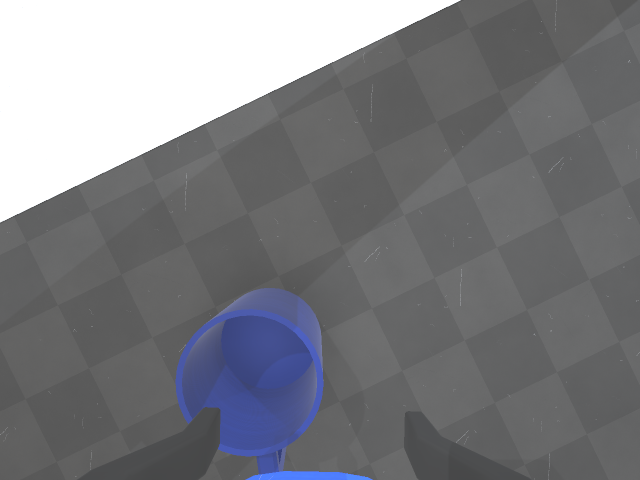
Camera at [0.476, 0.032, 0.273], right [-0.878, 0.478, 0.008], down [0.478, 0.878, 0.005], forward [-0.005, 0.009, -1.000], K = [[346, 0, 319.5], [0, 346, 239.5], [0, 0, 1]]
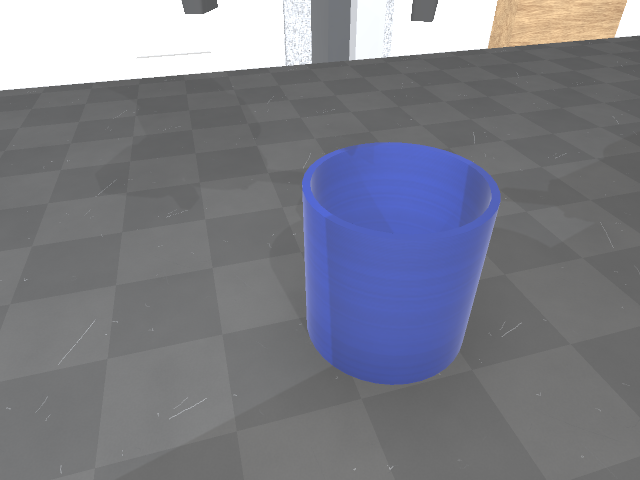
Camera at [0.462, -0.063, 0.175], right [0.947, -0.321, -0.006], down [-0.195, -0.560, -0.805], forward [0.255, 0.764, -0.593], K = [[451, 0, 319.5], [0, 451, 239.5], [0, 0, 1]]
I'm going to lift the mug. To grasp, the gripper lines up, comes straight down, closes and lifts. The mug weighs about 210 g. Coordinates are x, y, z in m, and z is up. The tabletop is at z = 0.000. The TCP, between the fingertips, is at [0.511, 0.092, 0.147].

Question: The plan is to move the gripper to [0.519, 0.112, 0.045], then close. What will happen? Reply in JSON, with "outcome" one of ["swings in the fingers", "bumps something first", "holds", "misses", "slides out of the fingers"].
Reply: {"outcome": "holds"}

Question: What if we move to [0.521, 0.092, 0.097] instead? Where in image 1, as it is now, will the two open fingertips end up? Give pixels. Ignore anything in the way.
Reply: [229, 383] and [360, 385]

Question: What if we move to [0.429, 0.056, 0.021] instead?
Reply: [343, 234] and [434, 236]

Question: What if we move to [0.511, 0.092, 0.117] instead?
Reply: [238, 390] and [387, 393]

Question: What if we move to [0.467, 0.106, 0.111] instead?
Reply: [336, 365] and [478, 368]

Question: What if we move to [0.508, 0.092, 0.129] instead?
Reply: [236, 400] and [397, 404]

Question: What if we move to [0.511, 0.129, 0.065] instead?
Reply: [288, 406] and [399, 408]

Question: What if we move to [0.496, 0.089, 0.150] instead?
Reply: [250, 403] and [437, 407]

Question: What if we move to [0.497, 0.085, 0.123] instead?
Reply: [255, 365] and [409, 369]
